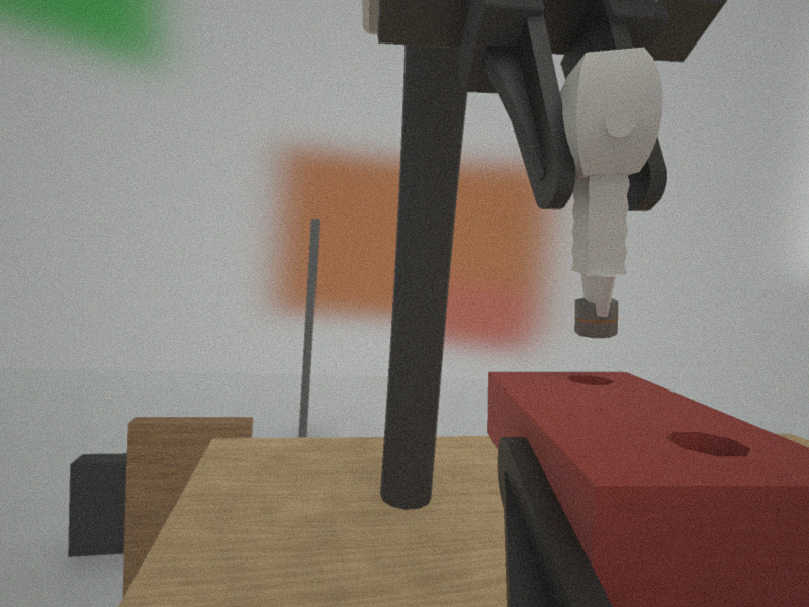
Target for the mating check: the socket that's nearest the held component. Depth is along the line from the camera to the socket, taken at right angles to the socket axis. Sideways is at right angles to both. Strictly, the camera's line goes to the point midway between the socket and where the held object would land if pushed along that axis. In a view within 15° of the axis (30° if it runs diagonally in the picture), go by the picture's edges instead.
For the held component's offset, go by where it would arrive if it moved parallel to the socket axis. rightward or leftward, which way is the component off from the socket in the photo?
rightward
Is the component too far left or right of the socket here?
right
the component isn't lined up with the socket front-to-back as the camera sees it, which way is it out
back, away from the camera
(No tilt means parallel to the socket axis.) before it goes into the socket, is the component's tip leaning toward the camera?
no
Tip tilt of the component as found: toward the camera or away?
As found, the tip is tilted 7.3° away from the camera.
